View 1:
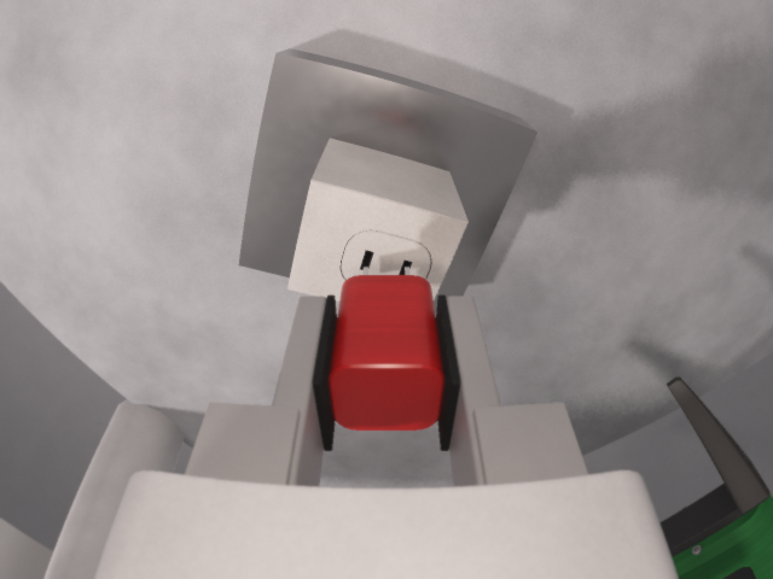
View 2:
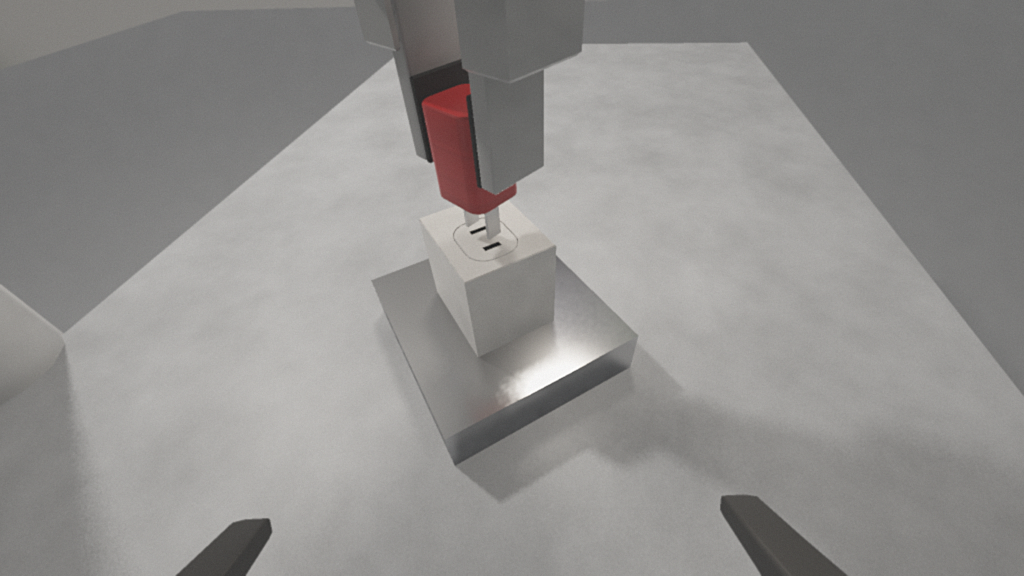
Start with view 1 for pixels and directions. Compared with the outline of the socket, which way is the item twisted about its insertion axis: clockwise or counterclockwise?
It's twisted counterclockwise.
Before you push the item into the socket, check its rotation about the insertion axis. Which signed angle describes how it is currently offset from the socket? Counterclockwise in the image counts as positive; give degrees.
+17°
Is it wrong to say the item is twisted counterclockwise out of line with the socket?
No
